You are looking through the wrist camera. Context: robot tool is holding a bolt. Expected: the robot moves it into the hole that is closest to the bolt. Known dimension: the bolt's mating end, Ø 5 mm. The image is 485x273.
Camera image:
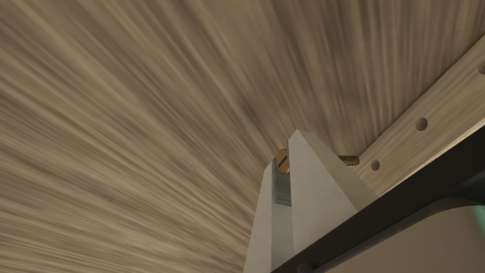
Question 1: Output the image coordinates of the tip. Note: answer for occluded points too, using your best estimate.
(356, 161)
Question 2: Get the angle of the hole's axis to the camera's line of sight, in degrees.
46 degrees
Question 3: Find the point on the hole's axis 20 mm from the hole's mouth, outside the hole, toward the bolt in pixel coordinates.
(340, 162)
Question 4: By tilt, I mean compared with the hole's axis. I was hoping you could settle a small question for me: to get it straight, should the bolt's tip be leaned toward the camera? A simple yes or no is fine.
Yes
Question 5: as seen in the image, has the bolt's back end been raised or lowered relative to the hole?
it's been lowered.
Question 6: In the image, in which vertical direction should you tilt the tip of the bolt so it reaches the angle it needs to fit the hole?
Down
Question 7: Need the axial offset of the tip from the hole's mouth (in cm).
2.02 cm
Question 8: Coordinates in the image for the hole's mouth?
(375, 164)
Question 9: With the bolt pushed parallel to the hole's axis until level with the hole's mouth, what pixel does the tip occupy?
(392, 164)
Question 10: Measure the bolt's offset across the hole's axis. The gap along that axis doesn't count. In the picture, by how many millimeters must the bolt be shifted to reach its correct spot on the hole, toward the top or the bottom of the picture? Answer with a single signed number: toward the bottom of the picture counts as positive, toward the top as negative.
+1.0 mm
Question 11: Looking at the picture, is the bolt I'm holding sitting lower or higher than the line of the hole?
higher
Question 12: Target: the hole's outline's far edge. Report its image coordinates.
(370, 164)
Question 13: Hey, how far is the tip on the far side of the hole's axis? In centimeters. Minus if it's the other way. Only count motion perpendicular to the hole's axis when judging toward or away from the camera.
-1.01
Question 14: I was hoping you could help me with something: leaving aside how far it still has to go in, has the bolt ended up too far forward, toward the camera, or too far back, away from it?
forward
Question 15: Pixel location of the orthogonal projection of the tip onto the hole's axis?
(340, 162)
